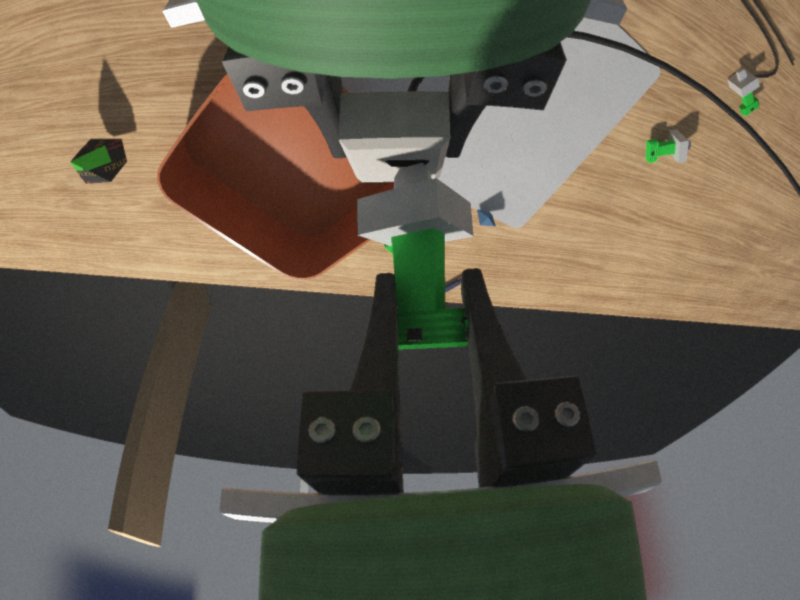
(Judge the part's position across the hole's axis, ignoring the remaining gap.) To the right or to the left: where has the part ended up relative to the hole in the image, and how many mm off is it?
To the right, 1.9 mm
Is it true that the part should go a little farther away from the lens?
No
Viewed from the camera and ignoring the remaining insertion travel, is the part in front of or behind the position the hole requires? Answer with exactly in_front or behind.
behind
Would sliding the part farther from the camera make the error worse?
Yes
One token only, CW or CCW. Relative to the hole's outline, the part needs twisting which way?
CW
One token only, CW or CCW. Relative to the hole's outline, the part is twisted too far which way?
CCW
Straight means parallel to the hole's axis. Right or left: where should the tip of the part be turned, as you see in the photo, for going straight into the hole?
right
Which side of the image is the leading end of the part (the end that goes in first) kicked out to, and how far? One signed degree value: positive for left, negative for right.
2°
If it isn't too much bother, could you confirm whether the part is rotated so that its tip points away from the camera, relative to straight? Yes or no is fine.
Yes
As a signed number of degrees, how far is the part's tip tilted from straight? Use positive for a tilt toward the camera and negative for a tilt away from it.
-8°
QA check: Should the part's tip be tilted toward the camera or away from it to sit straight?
The tip should be tilted 8° toward the camera.
